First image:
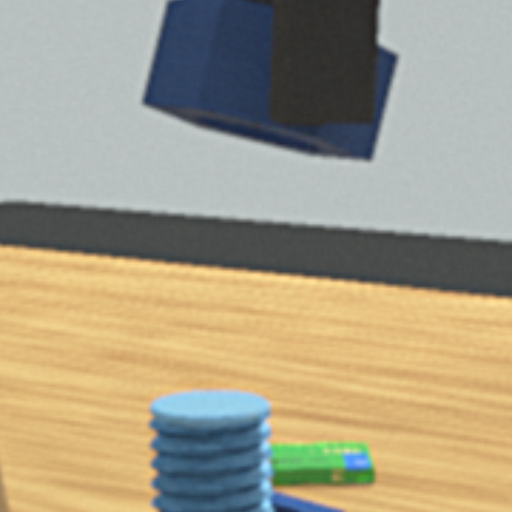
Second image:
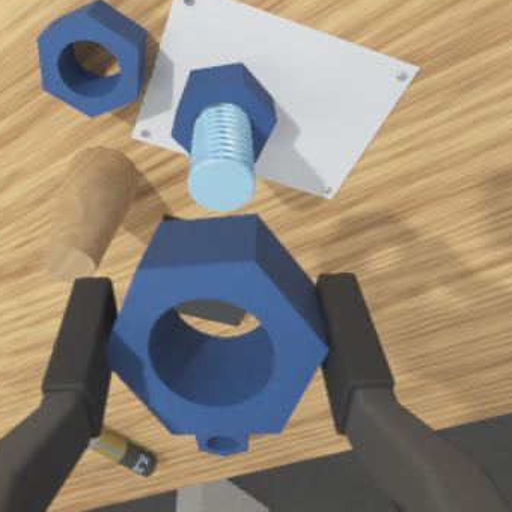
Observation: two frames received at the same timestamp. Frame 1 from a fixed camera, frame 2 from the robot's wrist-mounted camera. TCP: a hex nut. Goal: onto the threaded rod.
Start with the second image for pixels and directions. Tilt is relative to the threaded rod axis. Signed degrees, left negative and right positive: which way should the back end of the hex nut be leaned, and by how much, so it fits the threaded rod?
+5°
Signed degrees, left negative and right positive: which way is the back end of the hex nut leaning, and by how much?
-5°
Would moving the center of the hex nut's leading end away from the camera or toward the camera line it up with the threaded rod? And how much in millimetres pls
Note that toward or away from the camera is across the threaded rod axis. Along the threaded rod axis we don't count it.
Away, 10.2 mm
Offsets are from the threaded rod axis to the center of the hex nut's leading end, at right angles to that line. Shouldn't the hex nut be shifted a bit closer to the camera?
No
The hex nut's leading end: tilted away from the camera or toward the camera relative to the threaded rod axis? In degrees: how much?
Away, 18°
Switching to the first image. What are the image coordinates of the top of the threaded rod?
(209, 403)
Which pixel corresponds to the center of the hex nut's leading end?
(256, 133)
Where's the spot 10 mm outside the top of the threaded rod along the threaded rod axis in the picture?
(208, 351)
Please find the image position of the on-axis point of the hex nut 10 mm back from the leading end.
(269, 81)
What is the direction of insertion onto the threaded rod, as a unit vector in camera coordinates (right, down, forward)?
[0.03, 0.98, 0.19]
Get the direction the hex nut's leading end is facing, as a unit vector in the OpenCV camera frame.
[-0.24, 0.97, 0.02]
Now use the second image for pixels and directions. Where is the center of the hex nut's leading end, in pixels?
(220, 291)
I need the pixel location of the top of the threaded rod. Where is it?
(221, 187)
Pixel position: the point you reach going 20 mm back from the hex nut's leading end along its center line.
(210, 353)
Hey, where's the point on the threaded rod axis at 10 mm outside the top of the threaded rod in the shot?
(221, 207)
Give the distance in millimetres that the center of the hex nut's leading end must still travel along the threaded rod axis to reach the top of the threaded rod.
50.6 mm
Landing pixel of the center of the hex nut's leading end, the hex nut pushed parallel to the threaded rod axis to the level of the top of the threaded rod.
(223, 163)
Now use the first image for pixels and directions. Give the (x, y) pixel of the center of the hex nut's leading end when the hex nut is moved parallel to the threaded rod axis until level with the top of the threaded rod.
(260, 399)
